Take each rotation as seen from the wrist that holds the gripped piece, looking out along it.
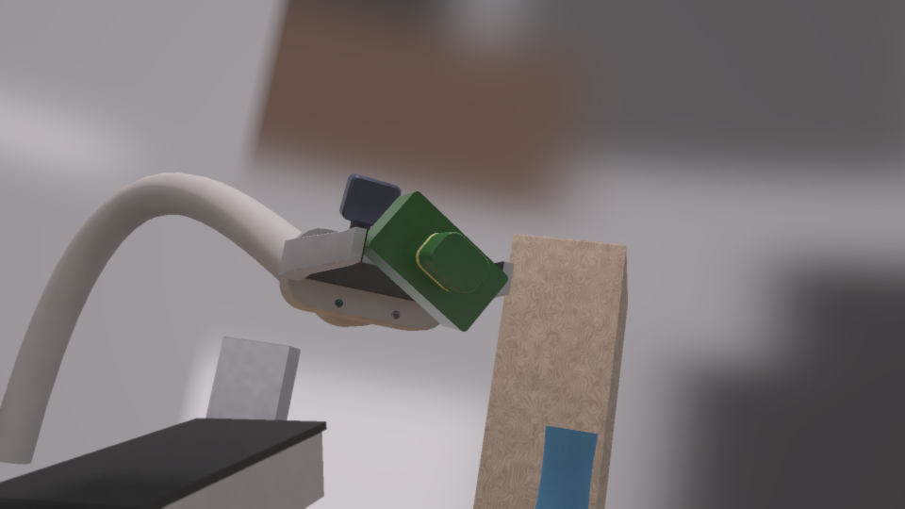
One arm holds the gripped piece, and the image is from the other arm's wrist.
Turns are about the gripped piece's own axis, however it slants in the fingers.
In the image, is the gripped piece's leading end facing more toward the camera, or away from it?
toward
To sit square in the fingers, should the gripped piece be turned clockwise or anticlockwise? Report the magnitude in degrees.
clockwise, 29°
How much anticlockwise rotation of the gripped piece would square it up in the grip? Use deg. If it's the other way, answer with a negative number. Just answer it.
-29
